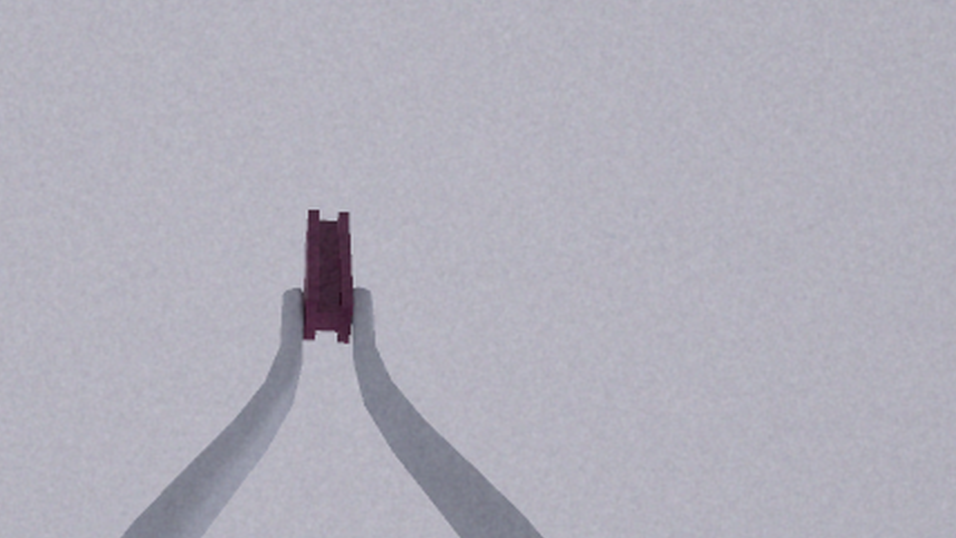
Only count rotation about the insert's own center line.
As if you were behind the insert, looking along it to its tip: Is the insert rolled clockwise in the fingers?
Yes
